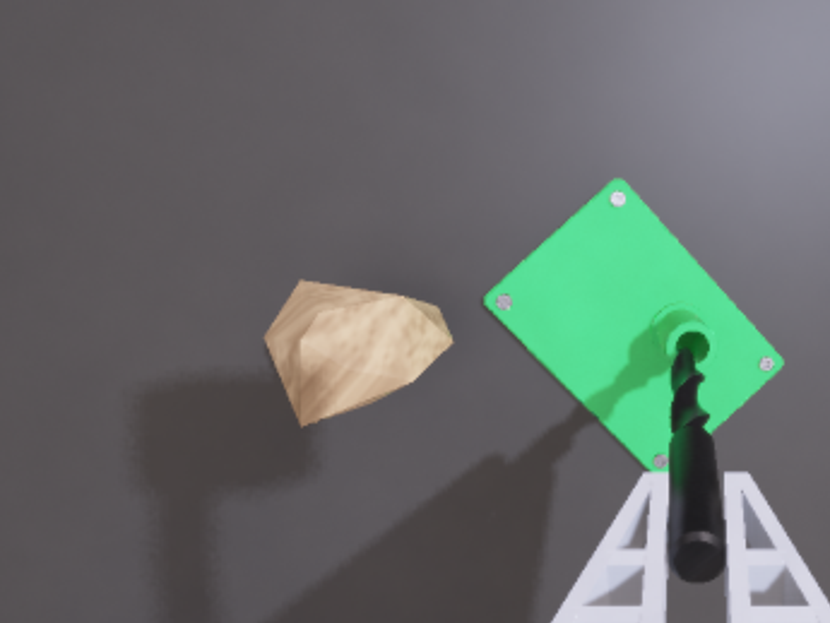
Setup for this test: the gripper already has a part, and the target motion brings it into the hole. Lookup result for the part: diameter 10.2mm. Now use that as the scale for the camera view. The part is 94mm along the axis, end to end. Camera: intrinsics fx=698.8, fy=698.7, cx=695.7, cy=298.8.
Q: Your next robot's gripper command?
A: Tilt the part's tail end 7° right and 8° up in the image, pivoting on its leading end. Shift the part 2 mm right and 4 mm up in the image. Then push it straight in.
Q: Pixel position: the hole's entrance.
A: (692, 347)
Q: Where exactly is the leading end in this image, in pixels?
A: (687, 363)
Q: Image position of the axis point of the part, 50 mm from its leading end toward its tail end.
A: (691, 440)
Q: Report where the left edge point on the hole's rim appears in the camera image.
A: (675, 348)
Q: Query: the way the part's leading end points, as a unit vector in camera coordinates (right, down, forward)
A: [-0.03, -0.27, 0.96]
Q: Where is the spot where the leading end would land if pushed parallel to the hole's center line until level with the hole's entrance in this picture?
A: (686, 361)
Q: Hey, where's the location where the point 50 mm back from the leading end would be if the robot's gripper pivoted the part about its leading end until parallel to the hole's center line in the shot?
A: (720, 412)
